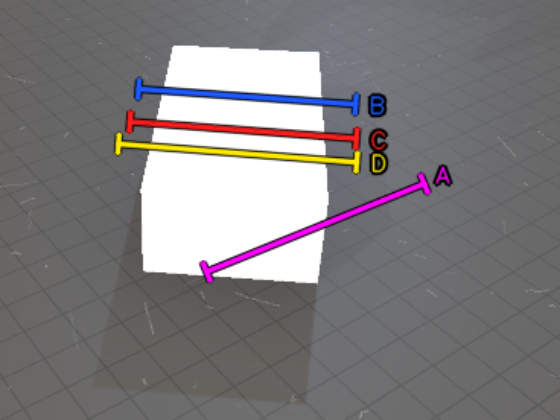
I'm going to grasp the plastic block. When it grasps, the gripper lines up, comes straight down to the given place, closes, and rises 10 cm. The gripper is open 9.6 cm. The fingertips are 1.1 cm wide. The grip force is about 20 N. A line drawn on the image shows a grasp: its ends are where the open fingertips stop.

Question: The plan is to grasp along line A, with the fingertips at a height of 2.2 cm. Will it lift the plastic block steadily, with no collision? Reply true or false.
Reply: false
